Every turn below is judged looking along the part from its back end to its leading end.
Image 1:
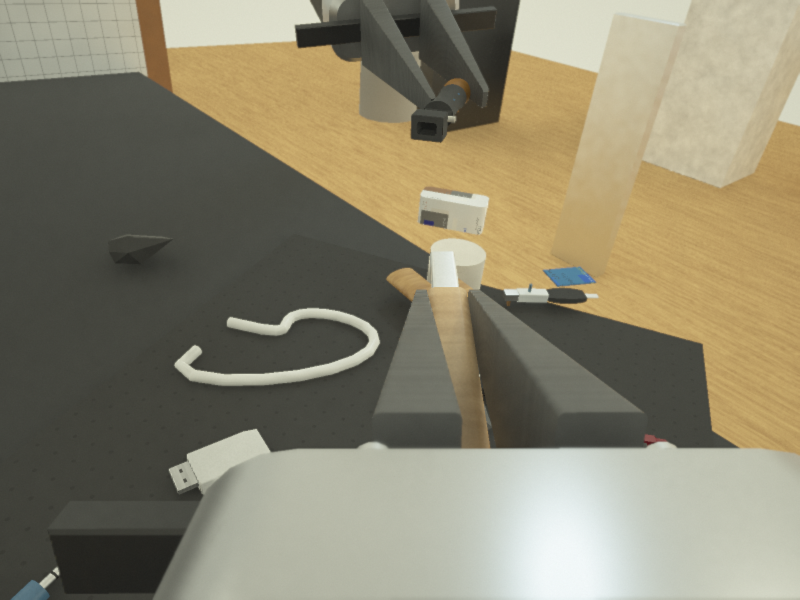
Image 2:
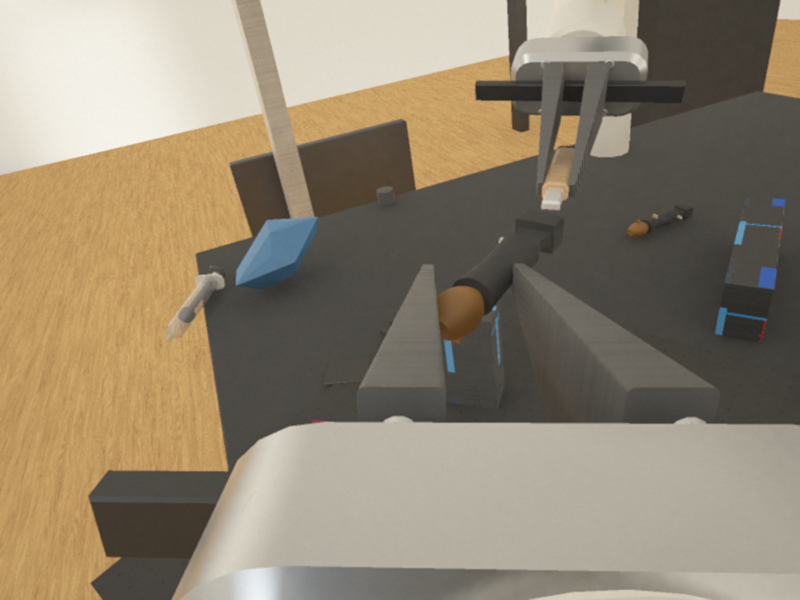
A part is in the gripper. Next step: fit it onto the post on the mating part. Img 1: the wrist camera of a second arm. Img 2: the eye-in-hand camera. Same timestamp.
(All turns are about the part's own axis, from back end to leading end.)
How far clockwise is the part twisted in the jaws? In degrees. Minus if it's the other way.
-4
